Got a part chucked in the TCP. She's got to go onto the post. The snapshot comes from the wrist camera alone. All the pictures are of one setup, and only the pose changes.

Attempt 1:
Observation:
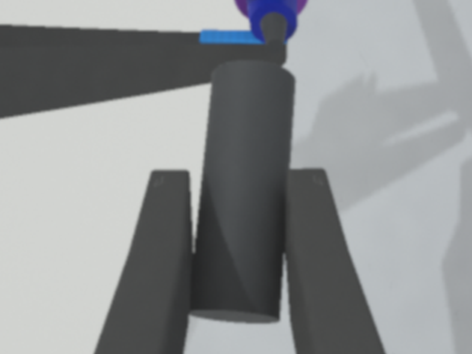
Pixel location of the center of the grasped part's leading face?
(254, 76)
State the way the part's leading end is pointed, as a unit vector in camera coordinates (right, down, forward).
[0.08, -0.93, 0.36]

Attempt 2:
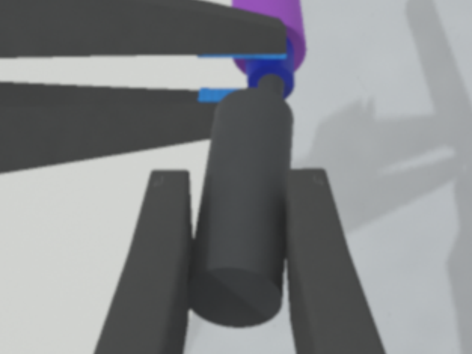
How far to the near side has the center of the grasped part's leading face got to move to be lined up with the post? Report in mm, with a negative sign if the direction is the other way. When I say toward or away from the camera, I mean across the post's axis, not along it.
0.1
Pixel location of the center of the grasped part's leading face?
(254, 117)
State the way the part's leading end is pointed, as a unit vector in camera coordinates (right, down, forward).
[0.08, -0.65, 0.76]

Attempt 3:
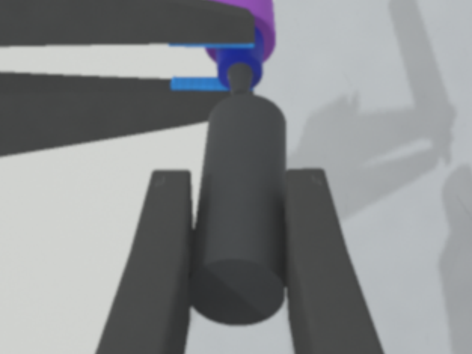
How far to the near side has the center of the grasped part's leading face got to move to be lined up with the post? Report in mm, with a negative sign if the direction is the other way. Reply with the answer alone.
0.8
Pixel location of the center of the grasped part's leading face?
(247, 124)
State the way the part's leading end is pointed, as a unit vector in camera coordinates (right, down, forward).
[0.03, -0.59, 0.81]

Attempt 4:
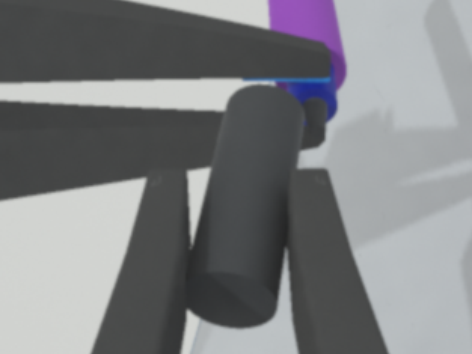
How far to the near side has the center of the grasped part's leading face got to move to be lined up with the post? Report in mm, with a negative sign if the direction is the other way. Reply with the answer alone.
-7.8
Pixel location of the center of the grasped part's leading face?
(265, 112)
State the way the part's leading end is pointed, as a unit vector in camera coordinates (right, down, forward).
[0.14, -0.68, 0.72]

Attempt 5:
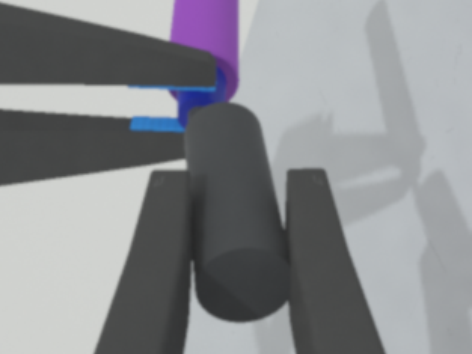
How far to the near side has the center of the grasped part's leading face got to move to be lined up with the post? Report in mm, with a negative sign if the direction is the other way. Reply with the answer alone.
-3.6
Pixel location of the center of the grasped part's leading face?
(223, 134)
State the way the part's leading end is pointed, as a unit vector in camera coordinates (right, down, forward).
[-0.11, -0.51, 0.85]
